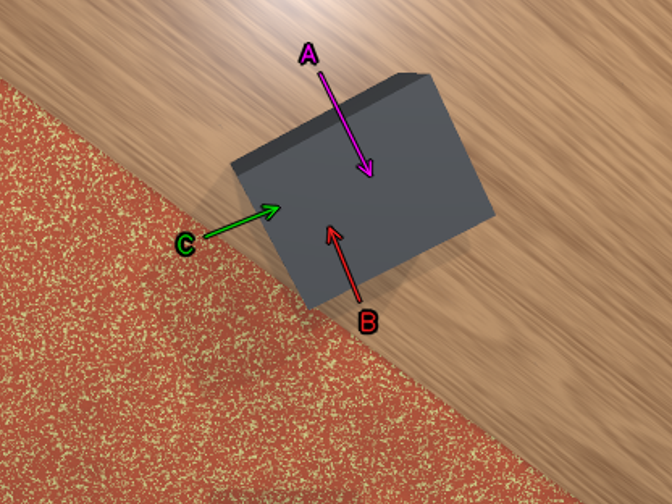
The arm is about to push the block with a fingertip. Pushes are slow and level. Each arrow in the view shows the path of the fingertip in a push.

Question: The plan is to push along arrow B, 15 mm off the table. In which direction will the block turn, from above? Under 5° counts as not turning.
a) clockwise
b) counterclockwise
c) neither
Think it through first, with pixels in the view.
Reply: The push goes from (359, 301) to (329, 228).
In the view, it goes mostly up.
The center of mass is at (354, 187).
The push's line passes left of the center of mass.
Pushing up, left of the center of mass, turns it clockwise.
Answer: a
